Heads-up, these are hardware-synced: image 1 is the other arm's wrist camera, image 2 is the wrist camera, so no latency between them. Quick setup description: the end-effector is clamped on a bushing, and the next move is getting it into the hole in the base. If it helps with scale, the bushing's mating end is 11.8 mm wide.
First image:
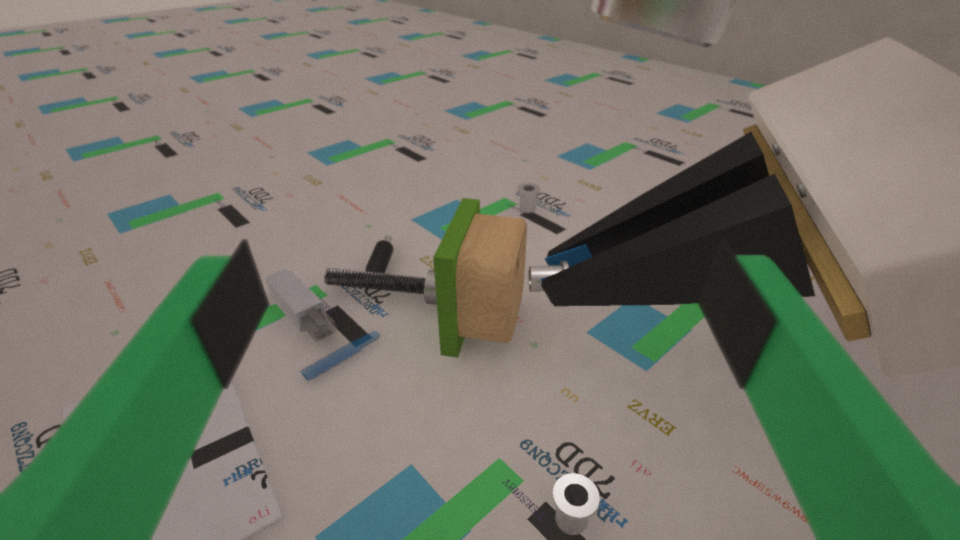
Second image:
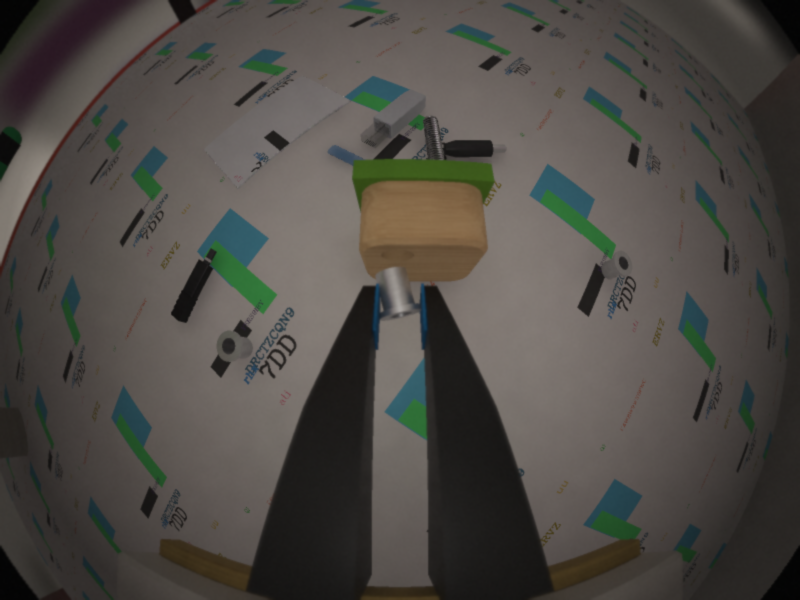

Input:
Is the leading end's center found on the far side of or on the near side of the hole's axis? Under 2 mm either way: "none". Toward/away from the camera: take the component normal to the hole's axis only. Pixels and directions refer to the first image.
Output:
none

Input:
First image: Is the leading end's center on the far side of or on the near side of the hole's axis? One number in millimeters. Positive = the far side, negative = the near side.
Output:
-1.3

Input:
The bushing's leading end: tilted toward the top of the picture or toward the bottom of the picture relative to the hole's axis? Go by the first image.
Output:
Down

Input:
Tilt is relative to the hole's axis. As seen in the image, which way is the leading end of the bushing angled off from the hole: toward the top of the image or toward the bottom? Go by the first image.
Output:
bottom

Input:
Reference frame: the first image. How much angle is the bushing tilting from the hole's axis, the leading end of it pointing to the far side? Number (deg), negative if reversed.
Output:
-11

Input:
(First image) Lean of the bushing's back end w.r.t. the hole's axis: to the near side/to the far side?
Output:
Far side
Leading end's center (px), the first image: (529, 278)
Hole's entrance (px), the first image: (516, 271)
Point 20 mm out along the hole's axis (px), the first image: (561, 276)
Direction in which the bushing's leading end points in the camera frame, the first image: [-1.00, 0.01, -0.03]
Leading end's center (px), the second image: (390, 272)
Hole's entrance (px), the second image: (397, 255)
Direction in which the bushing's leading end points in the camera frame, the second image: [-0.24, -0.95, 0.19]
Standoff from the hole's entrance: 6.4 mm
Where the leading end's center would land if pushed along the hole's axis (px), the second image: (390, 256)
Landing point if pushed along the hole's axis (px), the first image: (516, 277)

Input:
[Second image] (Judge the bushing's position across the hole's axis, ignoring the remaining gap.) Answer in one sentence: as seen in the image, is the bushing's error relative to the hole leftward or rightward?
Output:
Its error is leftward.

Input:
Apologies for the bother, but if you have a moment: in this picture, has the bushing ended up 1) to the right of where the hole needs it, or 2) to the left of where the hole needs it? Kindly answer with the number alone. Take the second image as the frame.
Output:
2
